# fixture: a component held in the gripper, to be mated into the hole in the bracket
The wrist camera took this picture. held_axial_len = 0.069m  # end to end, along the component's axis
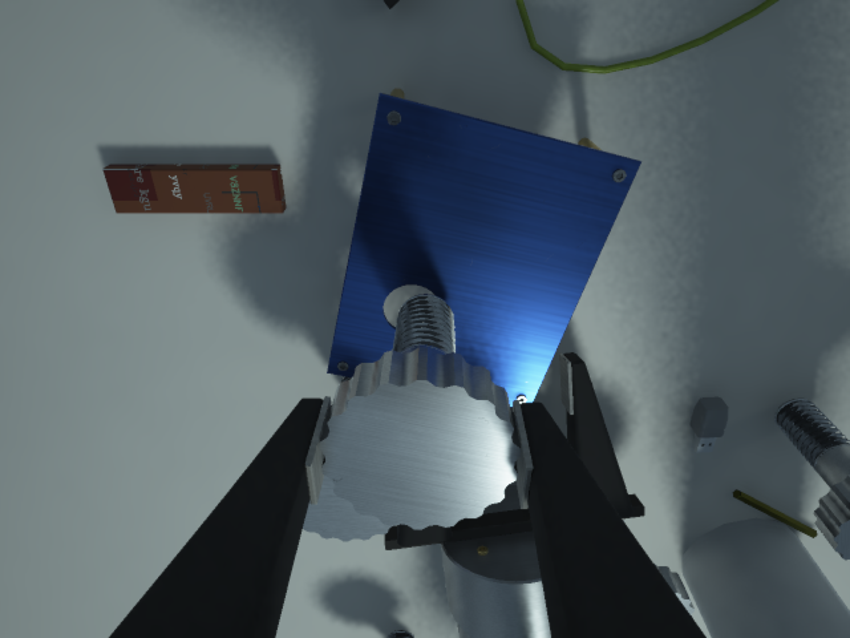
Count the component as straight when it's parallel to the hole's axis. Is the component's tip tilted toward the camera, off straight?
No.
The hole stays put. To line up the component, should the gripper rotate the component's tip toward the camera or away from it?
Rotate the tip 2° toward the camera.
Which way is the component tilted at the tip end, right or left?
Right
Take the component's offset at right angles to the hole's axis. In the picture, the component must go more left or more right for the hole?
More left
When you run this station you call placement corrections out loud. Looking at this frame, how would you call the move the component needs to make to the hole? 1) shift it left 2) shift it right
1
